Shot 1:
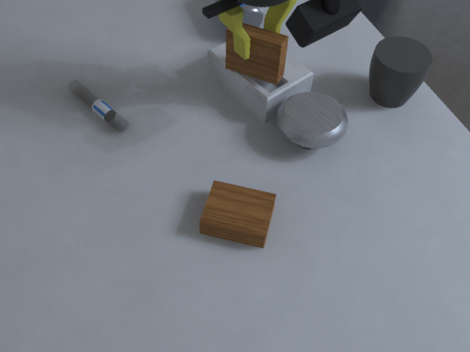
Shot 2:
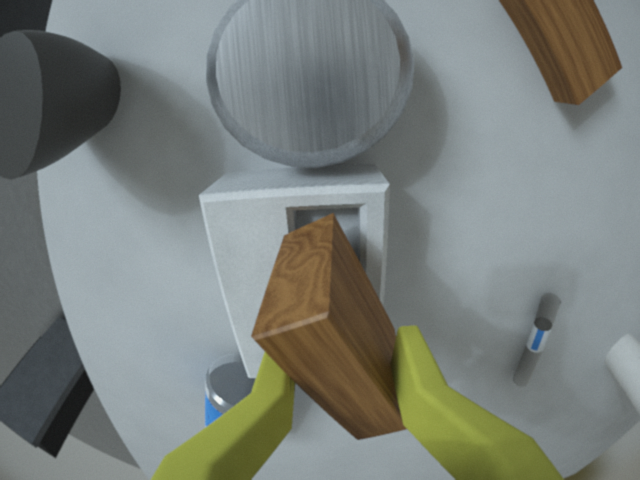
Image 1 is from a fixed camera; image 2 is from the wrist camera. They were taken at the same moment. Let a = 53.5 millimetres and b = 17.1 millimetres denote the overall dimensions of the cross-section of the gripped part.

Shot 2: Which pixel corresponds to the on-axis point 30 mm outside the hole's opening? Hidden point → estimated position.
(331, 351)
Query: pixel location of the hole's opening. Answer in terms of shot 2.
(330, 288)
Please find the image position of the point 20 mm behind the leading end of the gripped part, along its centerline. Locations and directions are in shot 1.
(255, 54)
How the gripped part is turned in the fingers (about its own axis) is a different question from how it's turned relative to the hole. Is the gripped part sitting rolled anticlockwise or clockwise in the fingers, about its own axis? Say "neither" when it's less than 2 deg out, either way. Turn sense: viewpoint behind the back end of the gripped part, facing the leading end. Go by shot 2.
anticlockwise
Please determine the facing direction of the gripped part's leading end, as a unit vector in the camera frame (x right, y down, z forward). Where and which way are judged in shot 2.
[0.06, -0.48, 0.87]
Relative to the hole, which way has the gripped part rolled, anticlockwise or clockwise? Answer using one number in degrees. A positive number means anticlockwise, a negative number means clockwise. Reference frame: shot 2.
24.4
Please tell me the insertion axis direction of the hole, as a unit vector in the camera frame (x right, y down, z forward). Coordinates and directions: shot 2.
[0.02, -0.44, 0.90]
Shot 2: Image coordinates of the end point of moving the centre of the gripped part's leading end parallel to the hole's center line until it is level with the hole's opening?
(345, 284)
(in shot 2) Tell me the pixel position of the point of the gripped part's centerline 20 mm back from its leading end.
(346, 328)
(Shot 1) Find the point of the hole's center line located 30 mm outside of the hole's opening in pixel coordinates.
(259, 44)
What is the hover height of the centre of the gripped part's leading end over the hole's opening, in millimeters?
1.2
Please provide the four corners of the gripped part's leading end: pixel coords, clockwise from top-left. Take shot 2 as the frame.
(287, 235), (332, 214), (392, 326), (354, 339)
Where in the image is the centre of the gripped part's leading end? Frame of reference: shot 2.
(345, 286)
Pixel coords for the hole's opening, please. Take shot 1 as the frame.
(257, 70)
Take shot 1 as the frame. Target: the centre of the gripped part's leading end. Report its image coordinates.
(254, 72)
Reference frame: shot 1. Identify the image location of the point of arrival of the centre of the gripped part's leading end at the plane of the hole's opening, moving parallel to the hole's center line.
(254, 73)
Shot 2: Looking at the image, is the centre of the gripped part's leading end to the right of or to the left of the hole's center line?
right
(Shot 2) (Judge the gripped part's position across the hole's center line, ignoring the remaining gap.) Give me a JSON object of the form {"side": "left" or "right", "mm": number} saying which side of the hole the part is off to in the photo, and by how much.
{"side": "right", "mm": 5.4}
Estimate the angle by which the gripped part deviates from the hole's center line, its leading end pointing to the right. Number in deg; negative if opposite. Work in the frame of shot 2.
2.3
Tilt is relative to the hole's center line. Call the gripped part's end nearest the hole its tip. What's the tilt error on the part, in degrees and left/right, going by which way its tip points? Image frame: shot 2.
2.3° right
